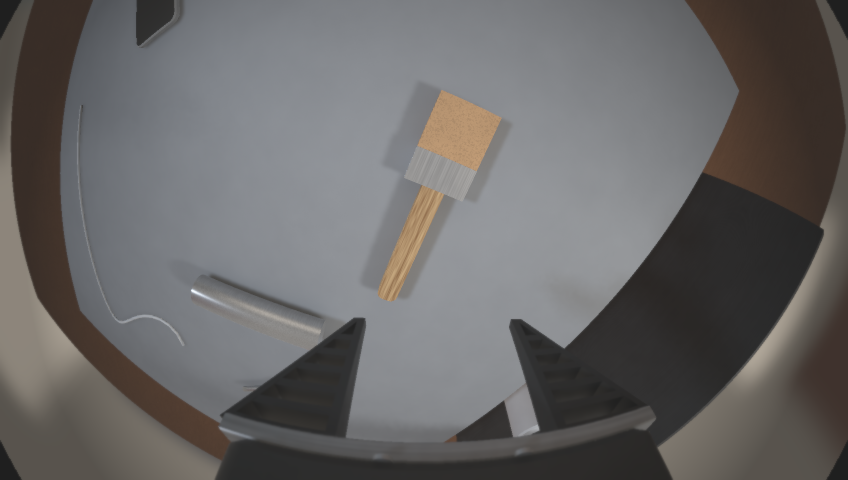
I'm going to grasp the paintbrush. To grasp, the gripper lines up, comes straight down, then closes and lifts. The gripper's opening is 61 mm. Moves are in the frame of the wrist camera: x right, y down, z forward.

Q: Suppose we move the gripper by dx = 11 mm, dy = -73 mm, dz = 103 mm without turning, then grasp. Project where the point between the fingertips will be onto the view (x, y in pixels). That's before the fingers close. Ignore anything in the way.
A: [447, 190]

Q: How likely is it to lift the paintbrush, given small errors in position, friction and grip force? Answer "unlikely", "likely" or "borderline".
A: borderline
